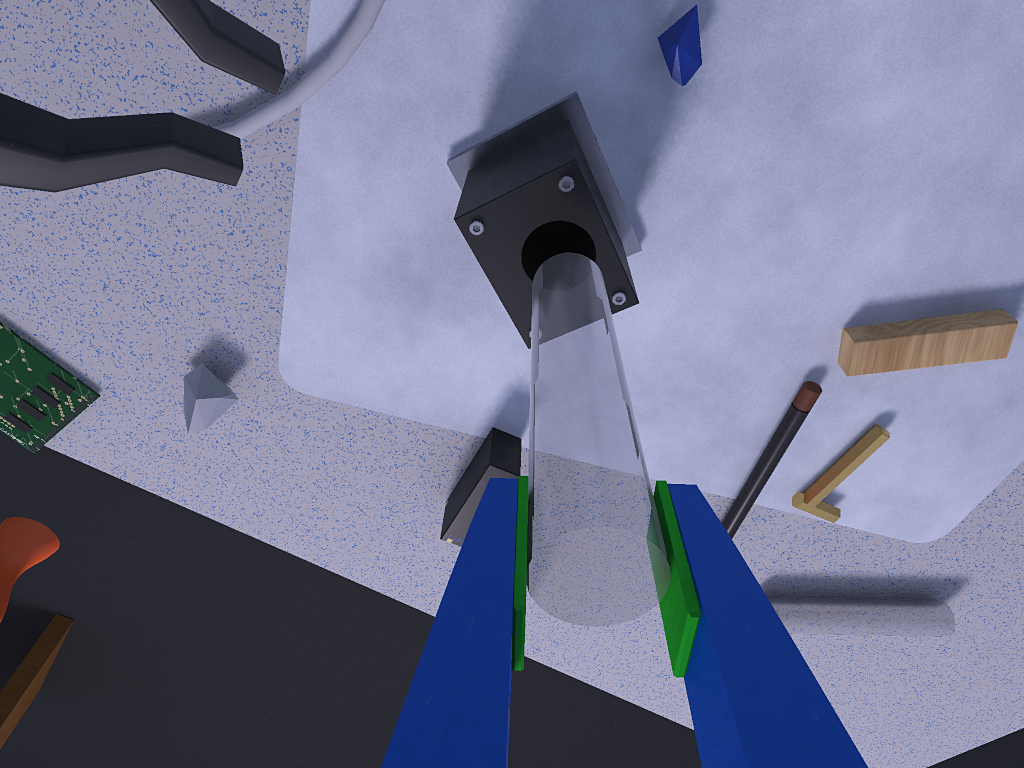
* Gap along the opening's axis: 22.7 mm
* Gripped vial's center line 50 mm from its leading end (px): (576, 369)
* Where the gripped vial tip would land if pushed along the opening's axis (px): (565, 255)
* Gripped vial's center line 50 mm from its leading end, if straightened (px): (576, 380)
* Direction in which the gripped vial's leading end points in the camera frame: [0.04, -0.52, 0.85]

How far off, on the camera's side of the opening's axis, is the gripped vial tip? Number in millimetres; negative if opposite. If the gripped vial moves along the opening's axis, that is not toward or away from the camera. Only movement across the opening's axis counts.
0.4
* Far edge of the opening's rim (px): (561, 290)
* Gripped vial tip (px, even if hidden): (568, 285)

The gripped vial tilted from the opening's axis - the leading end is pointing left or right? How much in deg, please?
0 deg

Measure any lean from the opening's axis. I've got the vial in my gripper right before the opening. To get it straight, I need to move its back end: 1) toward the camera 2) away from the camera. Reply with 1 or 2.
2

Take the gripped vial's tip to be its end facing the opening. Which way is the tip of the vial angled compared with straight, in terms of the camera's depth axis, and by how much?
Away from the camera, 3°
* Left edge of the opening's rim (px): (521, 260)
